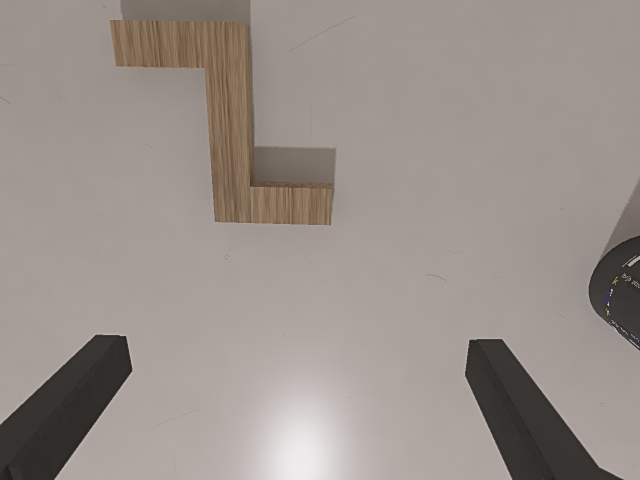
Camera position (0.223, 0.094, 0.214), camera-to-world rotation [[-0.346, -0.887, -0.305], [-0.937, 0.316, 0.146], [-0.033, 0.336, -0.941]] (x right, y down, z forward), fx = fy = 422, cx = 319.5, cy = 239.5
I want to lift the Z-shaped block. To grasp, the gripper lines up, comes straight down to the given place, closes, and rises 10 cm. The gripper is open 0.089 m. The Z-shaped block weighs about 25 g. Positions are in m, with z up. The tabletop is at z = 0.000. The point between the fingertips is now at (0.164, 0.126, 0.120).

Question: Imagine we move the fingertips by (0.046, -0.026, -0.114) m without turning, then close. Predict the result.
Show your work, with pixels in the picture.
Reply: Open fingertips: (239, 120) and (426, 119)
Their height above the table: 0.006 m
Way in: a finger hits the Z-shaped block at (235, 133).
Answer: A finger hits the Z-shaped block on the way in.
